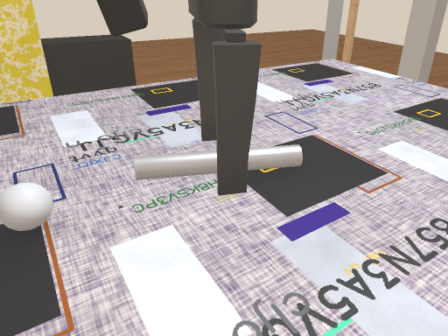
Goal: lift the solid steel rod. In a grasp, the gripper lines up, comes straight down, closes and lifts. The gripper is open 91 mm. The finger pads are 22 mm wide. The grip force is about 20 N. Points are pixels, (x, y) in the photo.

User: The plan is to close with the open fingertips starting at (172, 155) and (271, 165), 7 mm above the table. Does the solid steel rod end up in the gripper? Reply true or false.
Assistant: false
